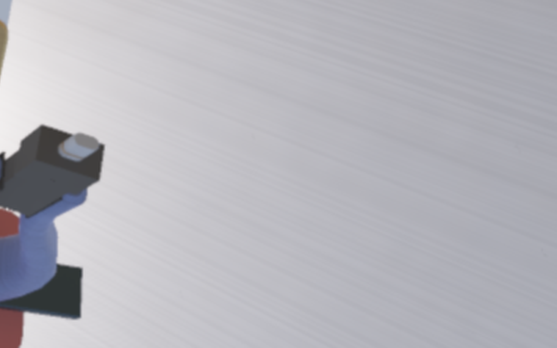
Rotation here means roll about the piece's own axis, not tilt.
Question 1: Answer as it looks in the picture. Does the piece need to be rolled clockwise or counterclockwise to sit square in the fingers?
counterclockwise
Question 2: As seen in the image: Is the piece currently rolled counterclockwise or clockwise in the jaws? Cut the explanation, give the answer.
clockwise
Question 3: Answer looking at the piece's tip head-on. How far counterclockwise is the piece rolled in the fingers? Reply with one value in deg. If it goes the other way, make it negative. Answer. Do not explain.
-7
